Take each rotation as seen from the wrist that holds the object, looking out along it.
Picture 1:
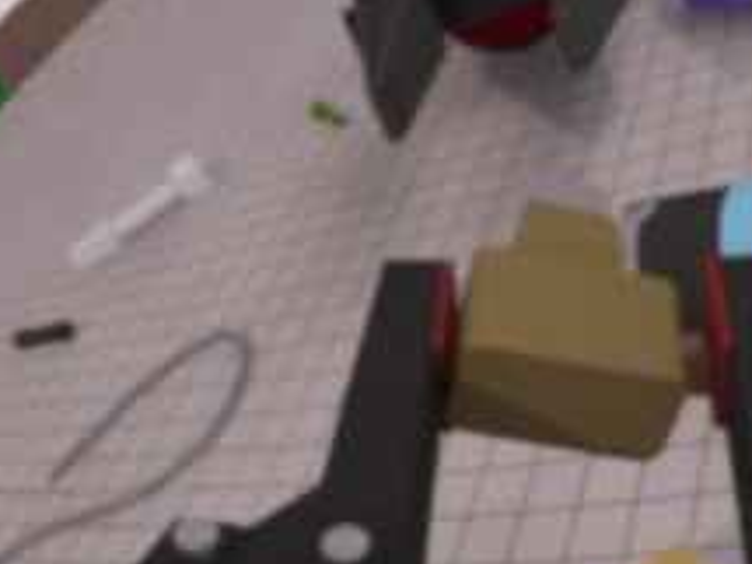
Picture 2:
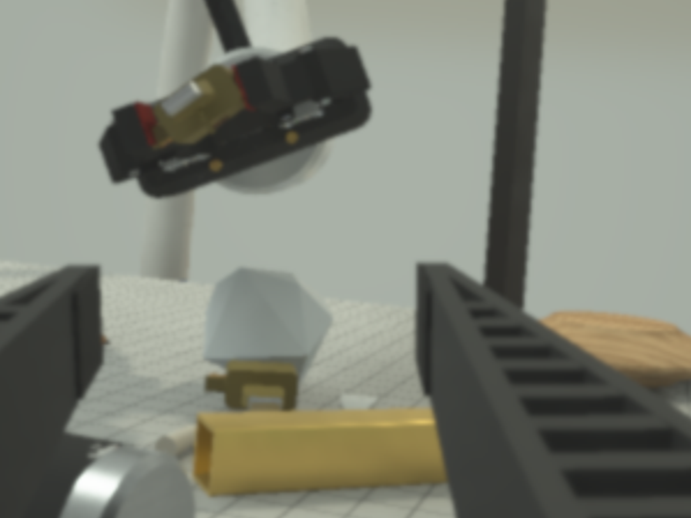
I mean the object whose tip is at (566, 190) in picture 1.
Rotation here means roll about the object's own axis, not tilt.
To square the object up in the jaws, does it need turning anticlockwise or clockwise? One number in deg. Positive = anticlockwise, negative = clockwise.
15

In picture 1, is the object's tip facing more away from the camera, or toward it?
away

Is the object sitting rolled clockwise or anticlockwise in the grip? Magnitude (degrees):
15 deg clockwise
